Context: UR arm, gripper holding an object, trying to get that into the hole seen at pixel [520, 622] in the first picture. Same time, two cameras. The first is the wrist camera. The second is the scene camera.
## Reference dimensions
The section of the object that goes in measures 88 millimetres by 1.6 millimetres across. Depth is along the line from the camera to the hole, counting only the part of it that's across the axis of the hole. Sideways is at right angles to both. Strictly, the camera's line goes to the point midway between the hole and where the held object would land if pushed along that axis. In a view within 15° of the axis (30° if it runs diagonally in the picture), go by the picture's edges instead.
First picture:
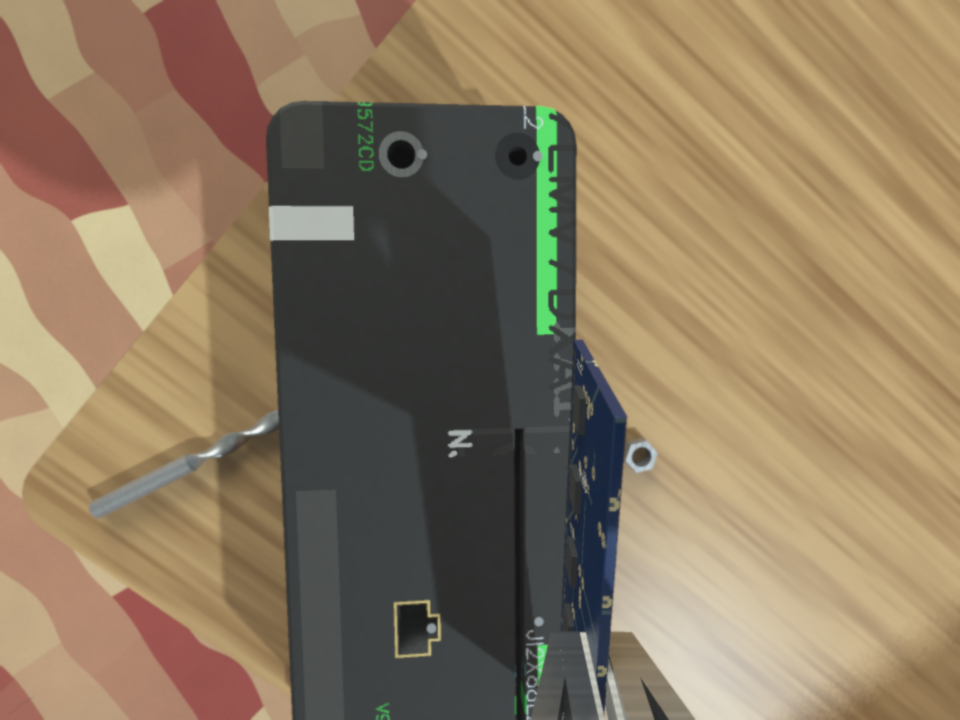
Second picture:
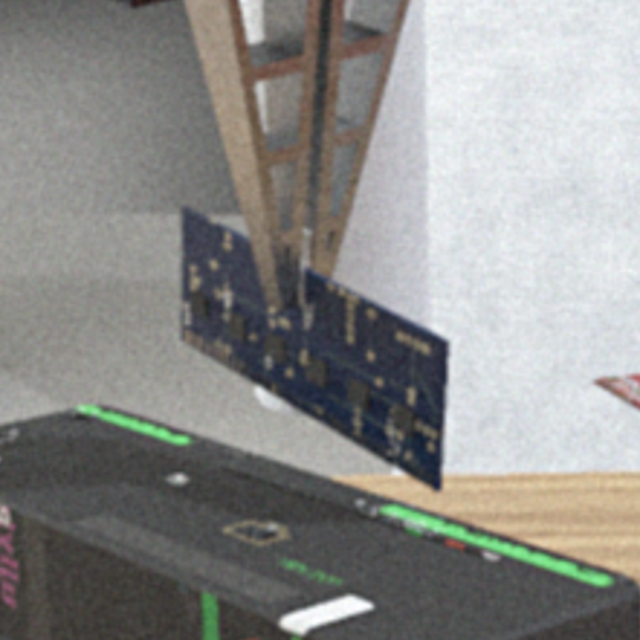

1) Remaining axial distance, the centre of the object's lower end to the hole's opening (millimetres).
16 mm

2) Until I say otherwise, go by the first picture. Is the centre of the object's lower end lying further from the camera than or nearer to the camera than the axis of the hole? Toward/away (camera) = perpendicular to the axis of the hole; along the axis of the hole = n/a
nearer

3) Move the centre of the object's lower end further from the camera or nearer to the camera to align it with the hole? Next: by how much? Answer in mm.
18 mm further

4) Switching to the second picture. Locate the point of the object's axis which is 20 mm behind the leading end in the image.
(304, 329)

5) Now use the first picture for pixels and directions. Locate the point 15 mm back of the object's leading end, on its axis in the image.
(578, 608)

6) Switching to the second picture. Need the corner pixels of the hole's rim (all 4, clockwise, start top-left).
(220, 467), (227, 465), (491, 555), (484, 557)

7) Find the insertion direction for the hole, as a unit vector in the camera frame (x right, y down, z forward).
[0.06, 0.98, 0.20]

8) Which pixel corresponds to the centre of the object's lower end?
(302, 411)

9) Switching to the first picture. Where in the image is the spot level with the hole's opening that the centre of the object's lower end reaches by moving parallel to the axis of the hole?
(551, 525)

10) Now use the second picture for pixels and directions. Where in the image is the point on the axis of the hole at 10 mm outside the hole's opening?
(344, 462)

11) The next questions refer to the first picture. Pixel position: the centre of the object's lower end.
(567, 555)

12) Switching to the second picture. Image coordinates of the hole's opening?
(345, 508)

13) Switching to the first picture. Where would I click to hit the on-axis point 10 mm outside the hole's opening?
(527, 647)

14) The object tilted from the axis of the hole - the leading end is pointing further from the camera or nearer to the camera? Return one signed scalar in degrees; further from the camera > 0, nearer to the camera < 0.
-9.2

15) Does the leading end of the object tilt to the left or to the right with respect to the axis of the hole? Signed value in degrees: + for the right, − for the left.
9.6

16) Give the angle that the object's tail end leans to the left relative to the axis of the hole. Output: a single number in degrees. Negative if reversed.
9.6

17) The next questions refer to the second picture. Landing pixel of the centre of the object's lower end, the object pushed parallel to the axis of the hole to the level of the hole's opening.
(304, 479)

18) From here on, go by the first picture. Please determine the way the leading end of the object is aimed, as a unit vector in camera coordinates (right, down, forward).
[0.00, -0.30, 0.95]
